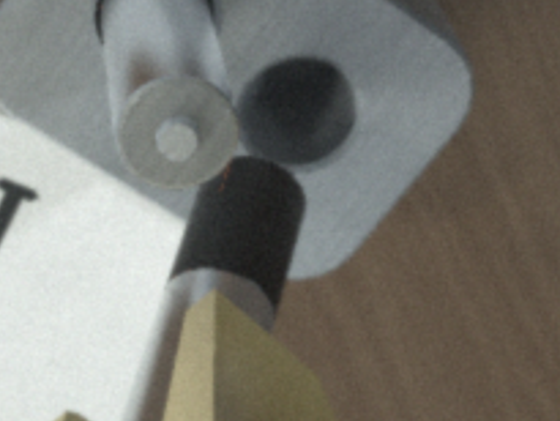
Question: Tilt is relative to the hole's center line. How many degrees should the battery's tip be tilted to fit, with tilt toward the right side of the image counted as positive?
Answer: -22°
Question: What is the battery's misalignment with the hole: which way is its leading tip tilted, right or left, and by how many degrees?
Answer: Right, 22 degrees
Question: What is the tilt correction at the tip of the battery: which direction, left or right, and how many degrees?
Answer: Left, 22°
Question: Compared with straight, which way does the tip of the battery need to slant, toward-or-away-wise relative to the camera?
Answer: Away from the camera
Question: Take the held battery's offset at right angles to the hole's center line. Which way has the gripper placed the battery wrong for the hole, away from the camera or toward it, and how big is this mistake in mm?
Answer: Away from the camera, 2.5 mm.
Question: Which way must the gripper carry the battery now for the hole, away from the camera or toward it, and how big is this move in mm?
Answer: Toward the camera, 2.5 mm.
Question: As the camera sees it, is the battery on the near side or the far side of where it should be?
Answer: the far side
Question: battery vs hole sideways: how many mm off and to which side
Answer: 6.5 mm, left
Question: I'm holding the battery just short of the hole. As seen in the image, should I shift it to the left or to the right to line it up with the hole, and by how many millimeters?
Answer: To the right, 6.5 mm
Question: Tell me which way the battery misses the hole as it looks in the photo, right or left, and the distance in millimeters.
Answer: Left, 6.5 millimeters
